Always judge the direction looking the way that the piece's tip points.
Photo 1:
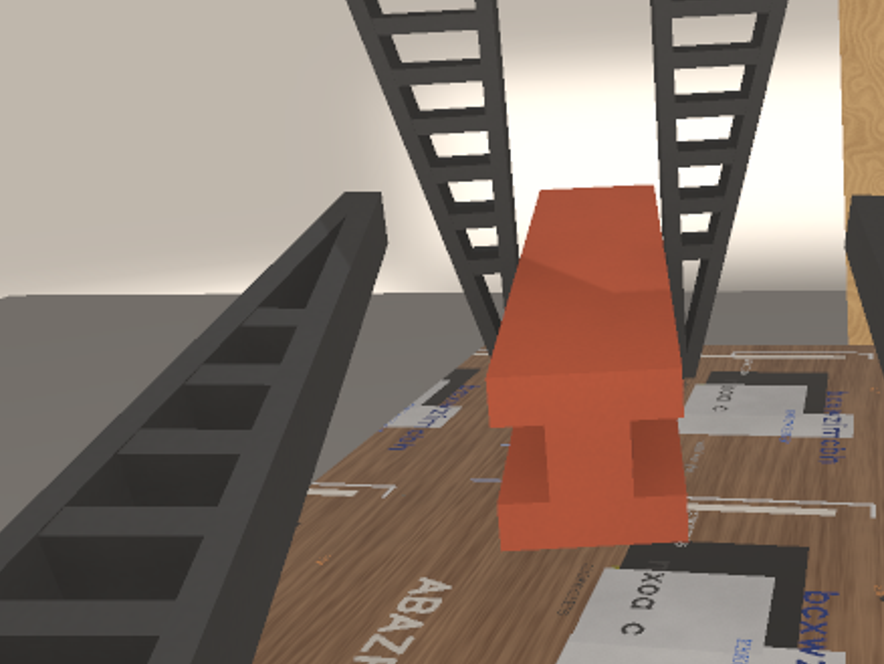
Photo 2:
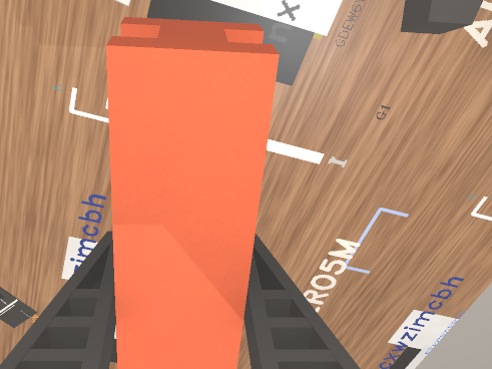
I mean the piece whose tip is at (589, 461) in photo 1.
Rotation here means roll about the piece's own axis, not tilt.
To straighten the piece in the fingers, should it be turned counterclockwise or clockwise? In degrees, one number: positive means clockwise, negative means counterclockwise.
0.5
